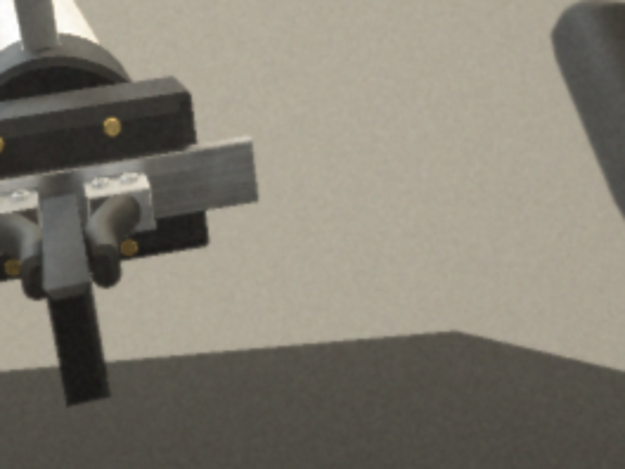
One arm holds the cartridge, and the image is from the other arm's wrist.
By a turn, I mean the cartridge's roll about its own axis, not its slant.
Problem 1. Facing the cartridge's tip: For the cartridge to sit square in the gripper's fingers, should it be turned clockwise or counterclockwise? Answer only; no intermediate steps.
Clockwise

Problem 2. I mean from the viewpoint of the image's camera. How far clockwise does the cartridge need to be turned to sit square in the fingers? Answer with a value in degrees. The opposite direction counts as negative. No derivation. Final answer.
2
